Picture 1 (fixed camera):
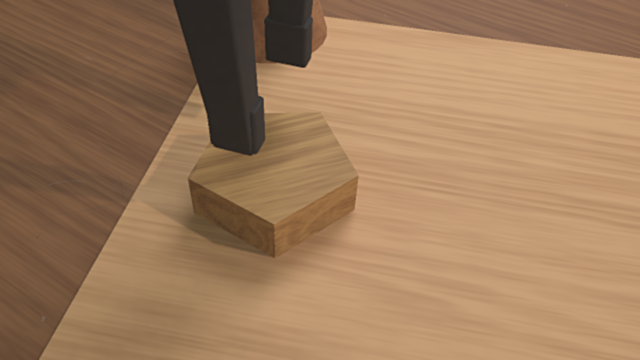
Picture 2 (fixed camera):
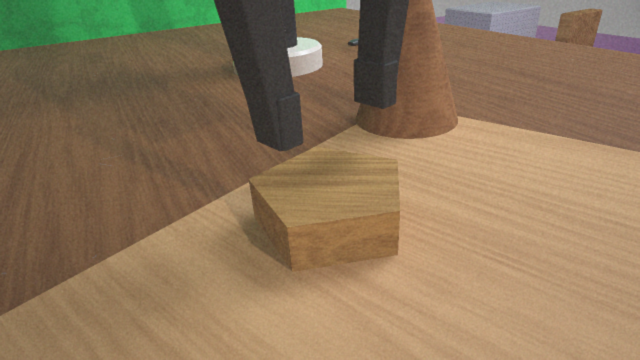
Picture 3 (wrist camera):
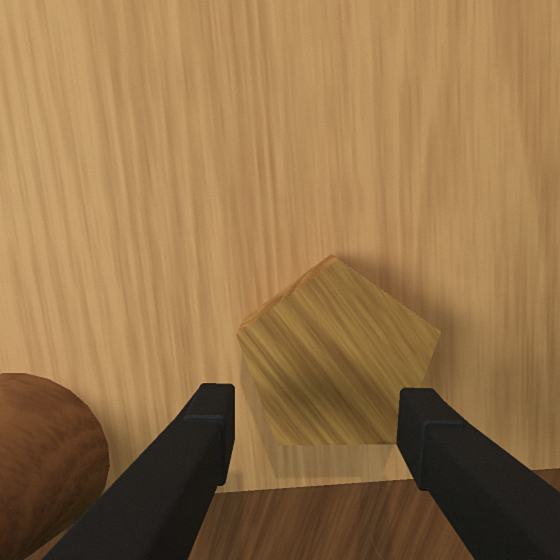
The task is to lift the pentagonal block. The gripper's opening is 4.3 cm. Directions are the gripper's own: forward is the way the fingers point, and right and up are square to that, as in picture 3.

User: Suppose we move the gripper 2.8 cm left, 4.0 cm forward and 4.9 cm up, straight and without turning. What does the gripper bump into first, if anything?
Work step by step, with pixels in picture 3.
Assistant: Path of the gripper's tip: (316, 415) to (229, 223)
Height above the table: 4.1 cm to 0.1 cm
After 3.8 cm, a finger hits the pentagonal block at (335, 274).
Answer: The pentagonal block

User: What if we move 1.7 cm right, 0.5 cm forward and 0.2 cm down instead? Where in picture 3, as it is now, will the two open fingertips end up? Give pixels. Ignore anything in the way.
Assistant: (298, 415) and (453, 418)

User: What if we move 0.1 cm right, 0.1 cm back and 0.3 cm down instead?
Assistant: (238, 426) and (401, 430)

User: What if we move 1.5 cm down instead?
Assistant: (234, 465) and (393, 469)

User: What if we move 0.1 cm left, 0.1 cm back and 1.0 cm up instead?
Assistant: (230, 377) and (395, 381)

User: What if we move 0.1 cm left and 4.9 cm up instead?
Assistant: (232, 226) and (407, 230)
